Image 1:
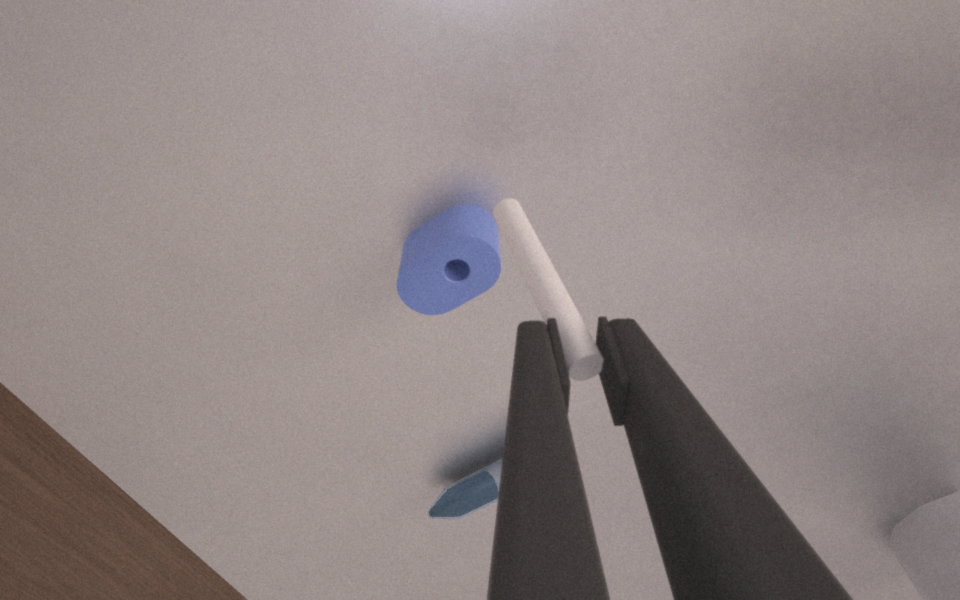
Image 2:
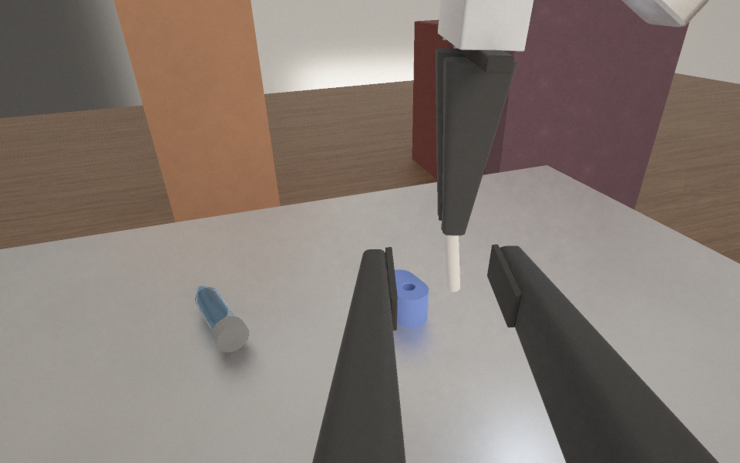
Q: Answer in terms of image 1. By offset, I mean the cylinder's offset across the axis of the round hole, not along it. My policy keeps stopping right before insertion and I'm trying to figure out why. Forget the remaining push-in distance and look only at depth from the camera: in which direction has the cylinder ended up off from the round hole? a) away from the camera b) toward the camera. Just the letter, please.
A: b

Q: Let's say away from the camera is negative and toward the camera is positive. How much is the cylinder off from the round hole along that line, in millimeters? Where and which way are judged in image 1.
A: +27 mm

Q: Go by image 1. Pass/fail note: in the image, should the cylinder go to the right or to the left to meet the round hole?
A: To the left

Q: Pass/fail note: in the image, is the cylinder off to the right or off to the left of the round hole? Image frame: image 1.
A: Off to the right

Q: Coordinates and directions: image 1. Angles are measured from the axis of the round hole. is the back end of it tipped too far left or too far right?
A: right

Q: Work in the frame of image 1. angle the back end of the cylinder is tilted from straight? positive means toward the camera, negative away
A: -8°

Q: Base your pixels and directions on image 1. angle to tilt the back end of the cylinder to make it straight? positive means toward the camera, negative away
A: +8°

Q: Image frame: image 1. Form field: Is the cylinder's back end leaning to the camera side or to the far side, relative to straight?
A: The back end leans 8° to the far side.
